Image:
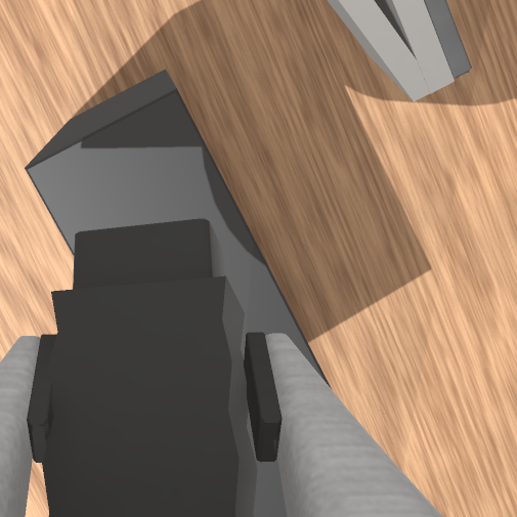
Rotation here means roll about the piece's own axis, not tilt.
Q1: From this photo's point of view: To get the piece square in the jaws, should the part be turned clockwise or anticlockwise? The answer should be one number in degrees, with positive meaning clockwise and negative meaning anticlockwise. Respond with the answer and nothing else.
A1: 14
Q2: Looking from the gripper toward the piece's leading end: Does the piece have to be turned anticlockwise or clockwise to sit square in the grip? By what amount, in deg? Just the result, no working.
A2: clockwise, 14°
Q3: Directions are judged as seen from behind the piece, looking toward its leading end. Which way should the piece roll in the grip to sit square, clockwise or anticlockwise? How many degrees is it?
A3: clockwise, 14°
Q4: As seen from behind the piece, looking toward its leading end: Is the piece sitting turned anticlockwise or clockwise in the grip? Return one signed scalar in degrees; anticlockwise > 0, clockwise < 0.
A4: 14
